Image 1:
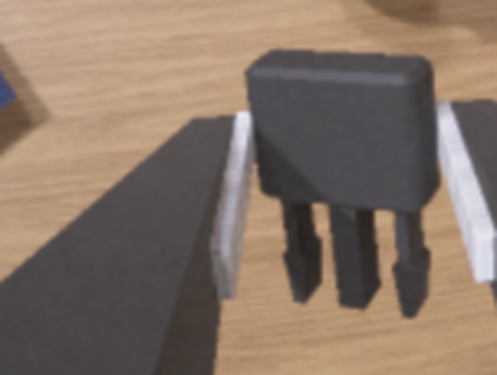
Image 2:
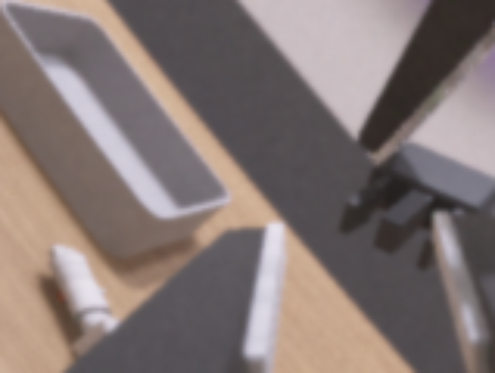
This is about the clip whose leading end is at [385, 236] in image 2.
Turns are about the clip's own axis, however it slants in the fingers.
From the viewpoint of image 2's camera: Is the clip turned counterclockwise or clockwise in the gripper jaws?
Counterclockwise
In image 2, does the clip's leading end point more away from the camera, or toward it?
Toward
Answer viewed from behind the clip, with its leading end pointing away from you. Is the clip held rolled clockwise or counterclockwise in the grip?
Clockwise
